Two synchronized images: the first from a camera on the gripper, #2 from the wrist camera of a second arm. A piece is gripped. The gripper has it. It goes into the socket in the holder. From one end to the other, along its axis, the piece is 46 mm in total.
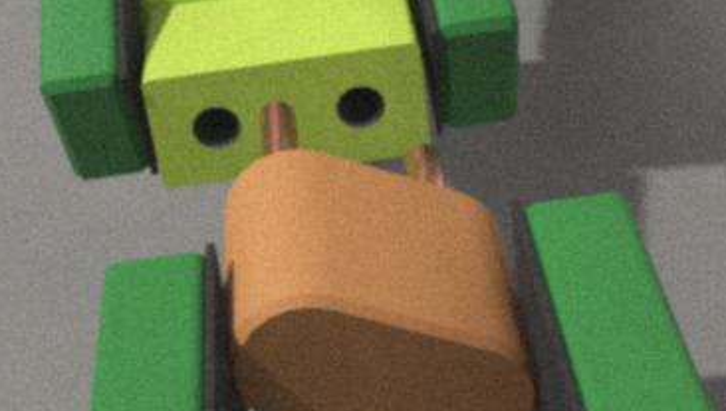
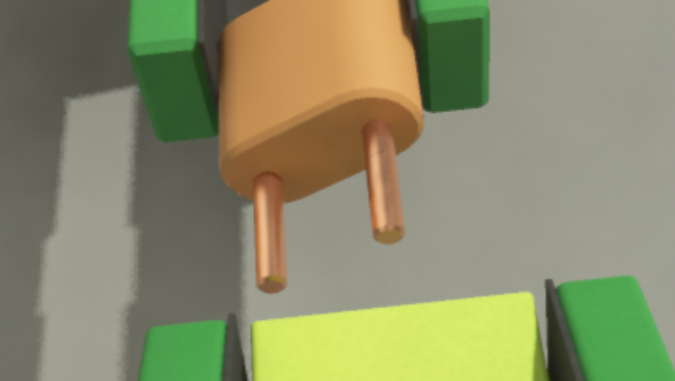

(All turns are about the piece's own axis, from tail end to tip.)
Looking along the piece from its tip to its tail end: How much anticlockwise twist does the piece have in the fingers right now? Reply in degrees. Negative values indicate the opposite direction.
28
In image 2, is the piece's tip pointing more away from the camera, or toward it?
Toward
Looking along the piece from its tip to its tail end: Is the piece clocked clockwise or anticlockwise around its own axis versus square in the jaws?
Anticlockwise
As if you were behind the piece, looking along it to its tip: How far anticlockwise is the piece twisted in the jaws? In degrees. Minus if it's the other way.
-28
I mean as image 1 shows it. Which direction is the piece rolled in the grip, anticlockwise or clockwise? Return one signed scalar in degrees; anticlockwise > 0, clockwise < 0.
-28
